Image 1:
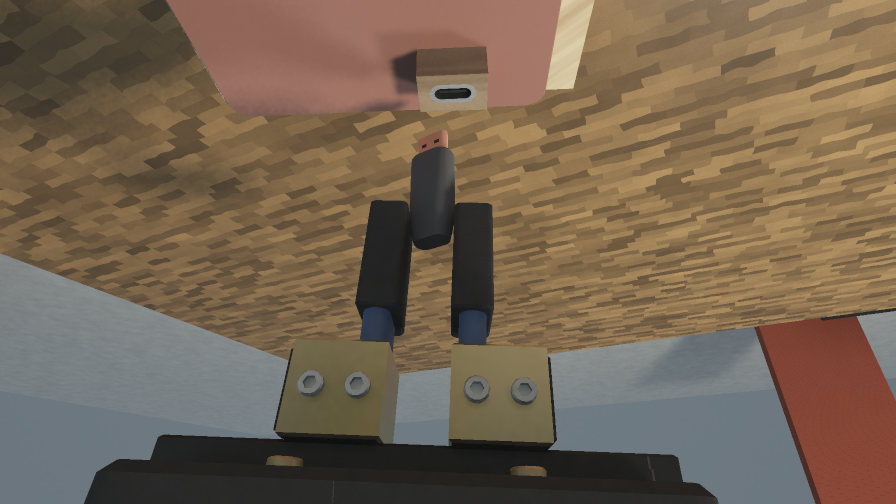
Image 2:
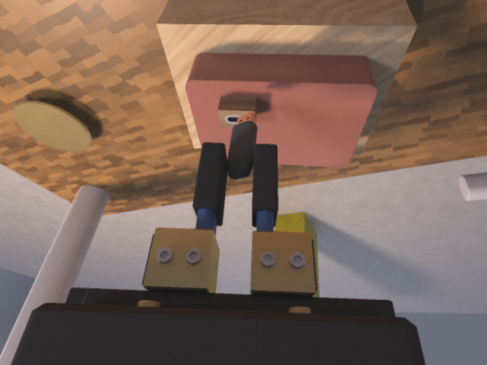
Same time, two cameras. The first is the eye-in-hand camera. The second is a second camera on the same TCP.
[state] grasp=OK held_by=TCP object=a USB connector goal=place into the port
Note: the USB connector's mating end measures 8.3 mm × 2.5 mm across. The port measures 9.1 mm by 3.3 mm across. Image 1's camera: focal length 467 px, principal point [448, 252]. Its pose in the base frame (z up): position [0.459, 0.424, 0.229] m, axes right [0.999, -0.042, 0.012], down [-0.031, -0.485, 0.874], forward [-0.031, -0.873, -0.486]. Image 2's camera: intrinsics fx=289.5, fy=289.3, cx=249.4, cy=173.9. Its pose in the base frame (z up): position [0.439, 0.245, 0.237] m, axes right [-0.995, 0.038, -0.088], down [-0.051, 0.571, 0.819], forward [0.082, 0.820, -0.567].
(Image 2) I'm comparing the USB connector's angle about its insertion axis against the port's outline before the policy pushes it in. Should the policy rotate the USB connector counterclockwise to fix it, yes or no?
No.
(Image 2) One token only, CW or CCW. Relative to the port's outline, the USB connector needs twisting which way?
CW
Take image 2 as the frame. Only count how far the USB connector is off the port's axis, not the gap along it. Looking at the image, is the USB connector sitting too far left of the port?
No
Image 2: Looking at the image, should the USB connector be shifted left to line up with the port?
Yes
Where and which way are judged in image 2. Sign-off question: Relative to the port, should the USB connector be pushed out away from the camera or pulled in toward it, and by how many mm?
Out away from the camera, 9 mm
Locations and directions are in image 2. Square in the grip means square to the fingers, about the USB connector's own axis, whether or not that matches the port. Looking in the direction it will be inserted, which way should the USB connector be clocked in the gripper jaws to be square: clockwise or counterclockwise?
Clockwise
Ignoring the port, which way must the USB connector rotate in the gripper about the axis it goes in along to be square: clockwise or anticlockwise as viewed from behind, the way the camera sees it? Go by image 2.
clockwise
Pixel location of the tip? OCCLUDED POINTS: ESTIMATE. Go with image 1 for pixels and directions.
[433, 136]
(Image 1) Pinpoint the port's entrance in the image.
[452, 93]
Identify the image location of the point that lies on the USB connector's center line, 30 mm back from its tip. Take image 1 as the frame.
[431, 237]
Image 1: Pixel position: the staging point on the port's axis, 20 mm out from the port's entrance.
[454, 156]
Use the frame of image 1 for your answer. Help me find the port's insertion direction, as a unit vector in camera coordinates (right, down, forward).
[-0.01, -0.87, 0.49]
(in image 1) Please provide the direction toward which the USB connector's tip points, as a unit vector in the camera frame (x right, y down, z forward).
[-0.01, -0.88, 0.48]
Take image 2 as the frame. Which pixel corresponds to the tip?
[246, 116]
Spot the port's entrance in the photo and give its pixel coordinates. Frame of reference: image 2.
[236, 119]
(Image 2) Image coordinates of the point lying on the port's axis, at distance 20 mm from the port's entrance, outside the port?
[231, 152]
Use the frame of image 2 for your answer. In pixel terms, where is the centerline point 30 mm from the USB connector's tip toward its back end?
[239, 171]
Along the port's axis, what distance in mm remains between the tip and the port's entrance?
6 mm
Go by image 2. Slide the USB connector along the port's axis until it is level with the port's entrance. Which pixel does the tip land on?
[247, 106]
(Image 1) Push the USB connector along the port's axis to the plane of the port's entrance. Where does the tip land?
[433, 119]
